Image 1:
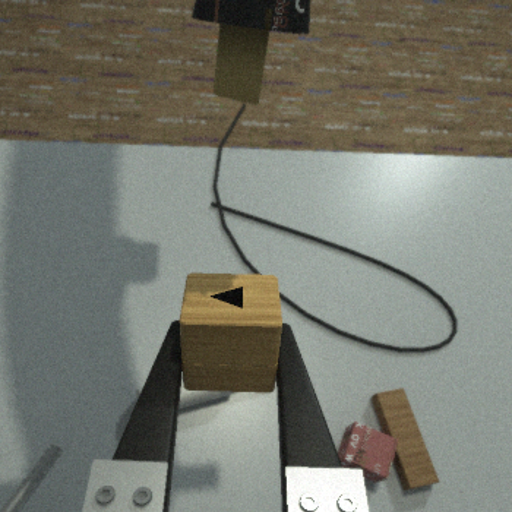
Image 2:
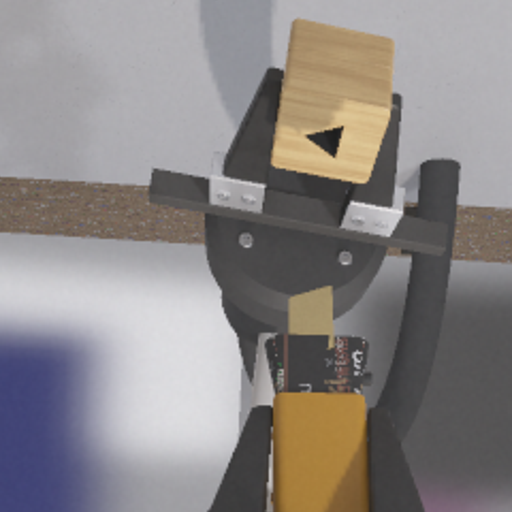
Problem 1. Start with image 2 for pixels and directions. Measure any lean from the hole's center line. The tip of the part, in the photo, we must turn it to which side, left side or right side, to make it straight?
right
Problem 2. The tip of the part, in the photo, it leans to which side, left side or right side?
left
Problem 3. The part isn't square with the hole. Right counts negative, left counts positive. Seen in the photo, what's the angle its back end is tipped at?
-6°
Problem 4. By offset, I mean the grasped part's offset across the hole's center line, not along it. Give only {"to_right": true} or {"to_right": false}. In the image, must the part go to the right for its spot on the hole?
{"to_right": false}
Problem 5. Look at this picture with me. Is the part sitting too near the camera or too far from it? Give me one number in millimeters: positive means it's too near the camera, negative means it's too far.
+1.4 mm
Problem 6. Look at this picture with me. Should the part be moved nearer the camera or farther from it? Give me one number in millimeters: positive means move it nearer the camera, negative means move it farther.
-1.4 mm
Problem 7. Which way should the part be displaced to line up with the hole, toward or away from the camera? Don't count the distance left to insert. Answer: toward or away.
away
